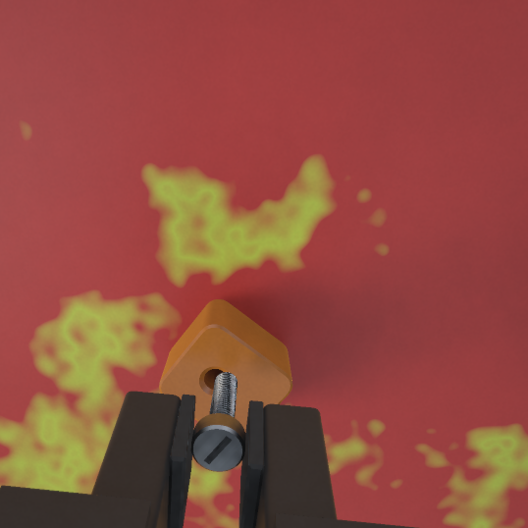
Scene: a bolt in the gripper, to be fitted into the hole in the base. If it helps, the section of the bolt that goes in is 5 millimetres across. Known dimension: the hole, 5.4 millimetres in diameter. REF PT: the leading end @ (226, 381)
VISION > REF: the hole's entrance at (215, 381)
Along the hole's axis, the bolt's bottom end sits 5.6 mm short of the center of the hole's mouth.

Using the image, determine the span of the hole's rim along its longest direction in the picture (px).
23
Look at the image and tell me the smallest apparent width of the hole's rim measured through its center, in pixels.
21
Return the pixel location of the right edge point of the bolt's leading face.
(237, 383)
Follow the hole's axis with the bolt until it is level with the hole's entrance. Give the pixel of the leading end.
(227, 370)
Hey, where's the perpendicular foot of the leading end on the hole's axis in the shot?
(213, 392)
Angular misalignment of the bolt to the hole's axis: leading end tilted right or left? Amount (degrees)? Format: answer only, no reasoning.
1 degree right
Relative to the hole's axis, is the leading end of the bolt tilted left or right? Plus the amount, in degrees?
1 degree right
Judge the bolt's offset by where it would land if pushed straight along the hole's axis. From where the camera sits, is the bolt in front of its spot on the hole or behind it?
in front
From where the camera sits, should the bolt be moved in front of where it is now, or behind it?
behind
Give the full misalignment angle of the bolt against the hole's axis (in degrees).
1
